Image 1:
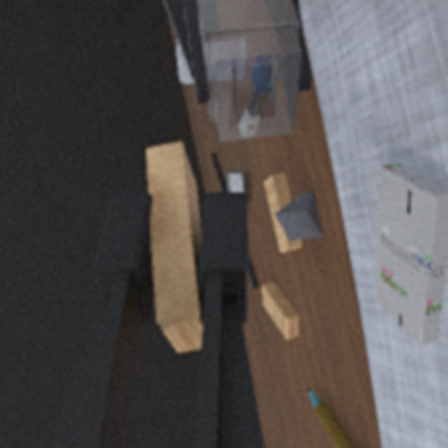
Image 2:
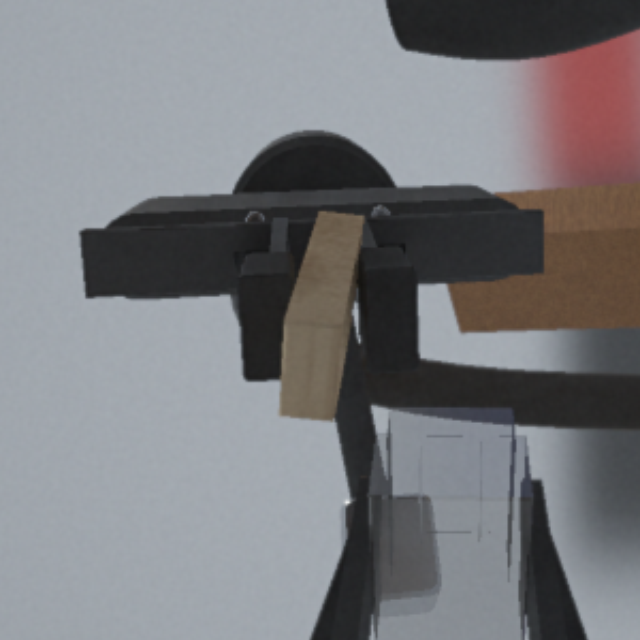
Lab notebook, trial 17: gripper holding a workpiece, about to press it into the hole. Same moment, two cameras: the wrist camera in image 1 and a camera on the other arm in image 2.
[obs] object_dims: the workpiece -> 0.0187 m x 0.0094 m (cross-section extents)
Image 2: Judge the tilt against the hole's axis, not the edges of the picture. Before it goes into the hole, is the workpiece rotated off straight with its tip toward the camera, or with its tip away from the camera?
It's rotated with its tip toward the camera.
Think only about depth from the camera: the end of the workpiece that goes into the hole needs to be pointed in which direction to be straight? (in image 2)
Away from the camera
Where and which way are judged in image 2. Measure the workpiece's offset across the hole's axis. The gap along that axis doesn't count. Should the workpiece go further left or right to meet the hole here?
right
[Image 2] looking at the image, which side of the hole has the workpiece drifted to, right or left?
left
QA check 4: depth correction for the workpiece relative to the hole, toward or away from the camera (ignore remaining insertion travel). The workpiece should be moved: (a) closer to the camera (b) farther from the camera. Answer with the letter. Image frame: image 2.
b
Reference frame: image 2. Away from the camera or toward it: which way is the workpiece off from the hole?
toward
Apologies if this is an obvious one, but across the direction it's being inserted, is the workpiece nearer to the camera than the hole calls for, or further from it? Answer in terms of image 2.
nearer
